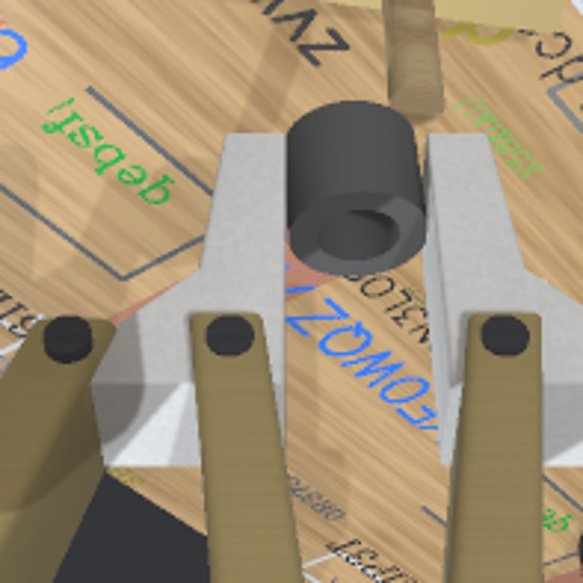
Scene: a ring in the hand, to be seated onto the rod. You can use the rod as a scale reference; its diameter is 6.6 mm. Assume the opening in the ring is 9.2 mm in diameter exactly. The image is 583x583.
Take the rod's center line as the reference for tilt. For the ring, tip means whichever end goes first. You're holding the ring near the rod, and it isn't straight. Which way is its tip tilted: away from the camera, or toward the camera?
toward

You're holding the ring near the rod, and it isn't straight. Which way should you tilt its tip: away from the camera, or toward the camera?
away

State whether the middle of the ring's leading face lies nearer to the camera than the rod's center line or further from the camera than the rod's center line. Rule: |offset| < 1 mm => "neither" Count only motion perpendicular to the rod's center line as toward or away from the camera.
neither
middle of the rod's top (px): (417, 106)
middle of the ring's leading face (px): (349, 143)
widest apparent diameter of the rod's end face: 56 px
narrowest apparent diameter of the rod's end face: 41 px
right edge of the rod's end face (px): (445, 104)
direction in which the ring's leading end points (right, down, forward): [-0.05, -0.75, 0.66]
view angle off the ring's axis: 49°
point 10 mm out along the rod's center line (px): (422, 167)
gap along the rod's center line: 5 mm
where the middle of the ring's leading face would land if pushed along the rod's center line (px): (347, 114)
